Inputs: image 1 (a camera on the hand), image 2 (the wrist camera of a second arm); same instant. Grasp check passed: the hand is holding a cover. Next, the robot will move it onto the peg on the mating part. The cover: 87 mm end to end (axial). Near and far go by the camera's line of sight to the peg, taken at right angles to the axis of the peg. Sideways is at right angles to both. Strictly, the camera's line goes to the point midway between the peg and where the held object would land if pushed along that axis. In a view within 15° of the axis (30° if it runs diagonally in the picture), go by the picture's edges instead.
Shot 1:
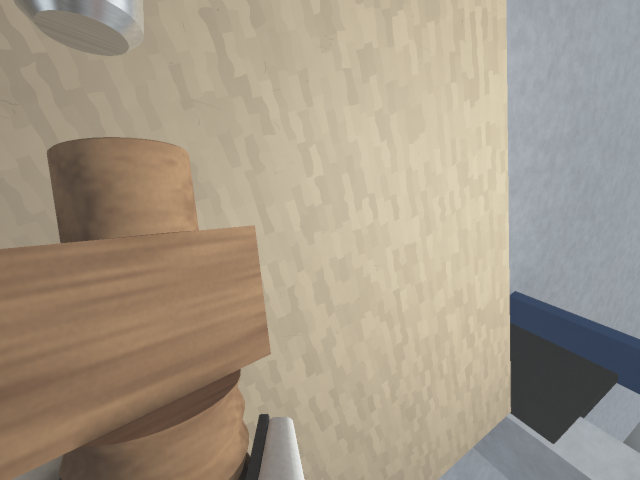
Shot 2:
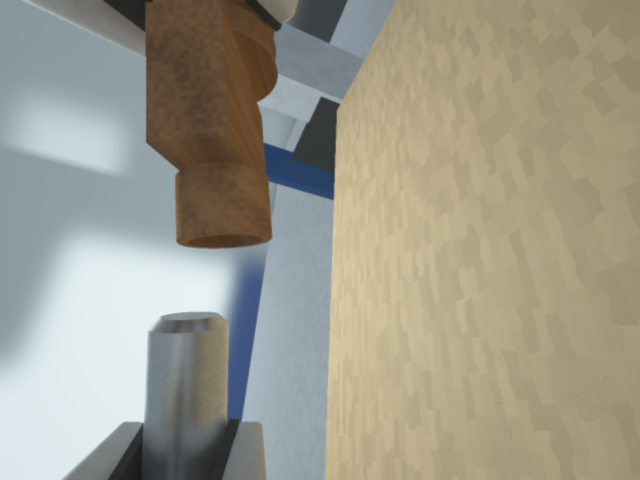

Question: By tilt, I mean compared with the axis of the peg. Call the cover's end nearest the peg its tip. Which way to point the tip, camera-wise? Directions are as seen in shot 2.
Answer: Away from the camera.
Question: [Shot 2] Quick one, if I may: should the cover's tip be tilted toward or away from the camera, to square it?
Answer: Away
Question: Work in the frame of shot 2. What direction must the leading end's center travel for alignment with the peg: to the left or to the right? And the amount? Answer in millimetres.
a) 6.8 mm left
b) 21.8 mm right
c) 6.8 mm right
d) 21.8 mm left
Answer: a
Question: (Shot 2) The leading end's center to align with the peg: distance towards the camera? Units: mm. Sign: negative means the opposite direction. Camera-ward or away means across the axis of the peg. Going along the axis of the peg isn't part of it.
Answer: 4.3
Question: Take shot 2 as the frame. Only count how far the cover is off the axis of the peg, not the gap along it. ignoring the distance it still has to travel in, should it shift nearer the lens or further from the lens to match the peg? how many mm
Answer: nearer the lens, 4.3 mm
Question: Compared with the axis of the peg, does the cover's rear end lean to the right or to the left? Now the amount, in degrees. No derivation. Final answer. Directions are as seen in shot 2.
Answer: 3° left
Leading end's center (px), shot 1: [124, 154]
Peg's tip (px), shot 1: [84, 35]
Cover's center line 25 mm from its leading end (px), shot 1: [144, 297]
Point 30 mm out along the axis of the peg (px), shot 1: [90, 242]
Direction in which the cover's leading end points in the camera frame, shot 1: [-0.12, -0.99, -0.05]
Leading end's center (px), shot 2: [226, 241]
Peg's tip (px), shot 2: [190, 315]
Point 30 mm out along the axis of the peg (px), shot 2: [195, 168]
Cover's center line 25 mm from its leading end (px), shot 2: [221, 137]
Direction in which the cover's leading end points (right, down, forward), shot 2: [0.09, 0.98, -0.16]
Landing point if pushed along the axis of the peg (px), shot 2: [224, 310]
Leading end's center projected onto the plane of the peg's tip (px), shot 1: [122, 63]
